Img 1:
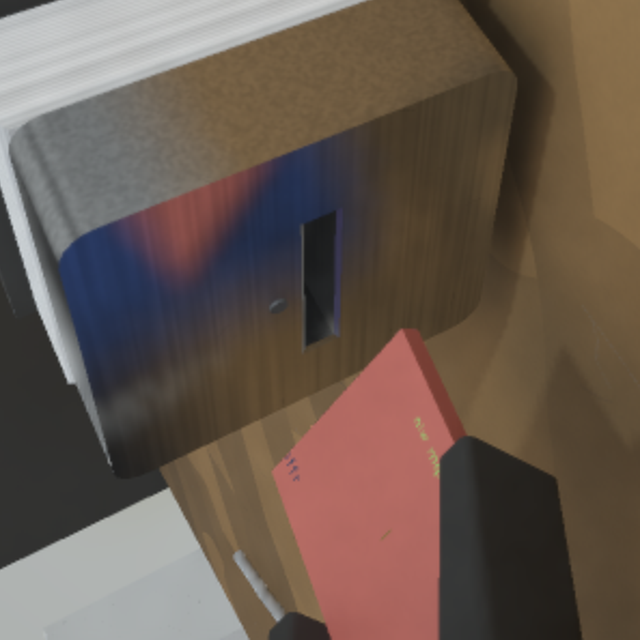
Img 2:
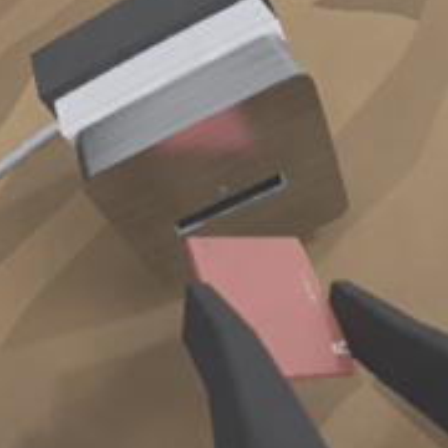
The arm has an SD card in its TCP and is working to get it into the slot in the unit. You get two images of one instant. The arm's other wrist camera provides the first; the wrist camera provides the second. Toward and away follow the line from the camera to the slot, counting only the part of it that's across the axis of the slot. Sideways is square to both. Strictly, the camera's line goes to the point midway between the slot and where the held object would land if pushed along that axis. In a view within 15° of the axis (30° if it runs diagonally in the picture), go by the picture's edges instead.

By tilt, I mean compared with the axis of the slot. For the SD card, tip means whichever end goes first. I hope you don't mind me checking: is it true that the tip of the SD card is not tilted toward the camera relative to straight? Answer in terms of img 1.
Yes

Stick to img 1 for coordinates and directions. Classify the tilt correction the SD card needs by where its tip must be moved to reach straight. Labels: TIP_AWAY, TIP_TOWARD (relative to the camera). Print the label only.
TIP_TOWARD

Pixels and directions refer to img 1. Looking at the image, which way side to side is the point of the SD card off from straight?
Right

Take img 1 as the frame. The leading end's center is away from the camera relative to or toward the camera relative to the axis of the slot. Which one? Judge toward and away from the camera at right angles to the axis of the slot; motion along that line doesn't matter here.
toward

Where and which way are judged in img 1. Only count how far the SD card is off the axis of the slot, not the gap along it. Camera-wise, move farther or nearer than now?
Farther

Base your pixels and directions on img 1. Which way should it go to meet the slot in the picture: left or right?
Right

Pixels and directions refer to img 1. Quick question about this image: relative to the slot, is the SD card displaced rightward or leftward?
It's displaced leftward.

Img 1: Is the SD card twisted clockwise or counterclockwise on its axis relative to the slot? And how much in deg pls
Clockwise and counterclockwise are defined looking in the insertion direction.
clockwise, 35 deg

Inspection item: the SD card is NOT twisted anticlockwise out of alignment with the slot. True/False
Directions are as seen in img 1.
True
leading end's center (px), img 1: [342, 400]
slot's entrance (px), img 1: [321, 285]
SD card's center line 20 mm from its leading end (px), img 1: [417, 585]
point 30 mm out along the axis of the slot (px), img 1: [459, 528]
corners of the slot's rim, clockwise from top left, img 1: [305, 225], [338, 212], [335, 337], [306, 350]
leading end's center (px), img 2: [243, 240]
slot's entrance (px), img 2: [229, 204]
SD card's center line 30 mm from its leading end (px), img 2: [291, 368]
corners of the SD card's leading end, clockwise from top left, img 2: [187, 236], [297, 237], [294, 245], [185, 245]
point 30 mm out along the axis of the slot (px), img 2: [273, 323]
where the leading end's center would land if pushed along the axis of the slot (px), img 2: [224, 193]
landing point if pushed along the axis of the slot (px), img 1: [286, 300]

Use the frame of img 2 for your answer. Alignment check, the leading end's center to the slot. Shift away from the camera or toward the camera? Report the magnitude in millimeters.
away, 4.1 mm

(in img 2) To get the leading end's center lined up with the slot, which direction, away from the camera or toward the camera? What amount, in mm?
away, 4.1 mm
